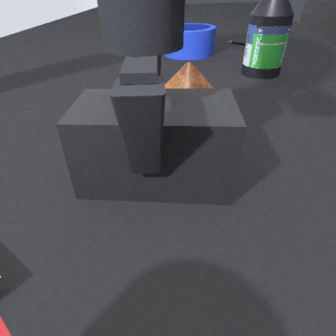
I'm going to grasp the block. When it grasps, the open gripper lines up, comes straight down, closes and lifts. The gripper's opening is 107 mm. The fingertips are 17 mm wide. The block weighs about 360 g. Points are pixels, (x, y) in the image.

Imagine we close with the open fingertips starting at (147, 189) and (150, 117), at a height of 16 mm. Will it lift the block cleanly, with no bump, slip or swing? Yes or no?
Yes
